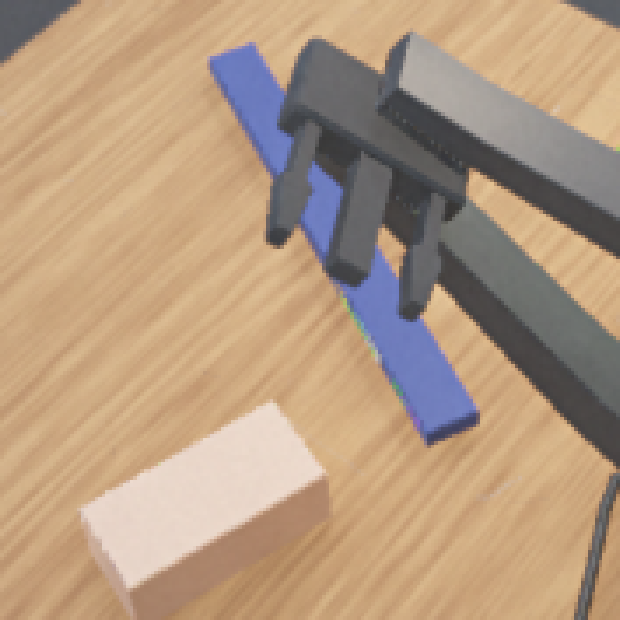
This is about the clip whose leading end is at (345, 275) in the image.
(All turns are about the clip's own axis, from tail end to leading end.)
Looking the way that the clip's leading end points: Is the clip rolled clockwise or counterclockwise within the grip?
clockwise
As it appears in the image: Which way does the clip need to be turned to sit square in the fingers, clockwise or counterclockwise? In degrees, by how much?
7.8° clockwise
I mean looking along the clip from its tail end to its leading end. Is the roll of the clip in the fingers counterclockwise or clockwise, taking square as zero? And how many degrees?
7.8° clockwise
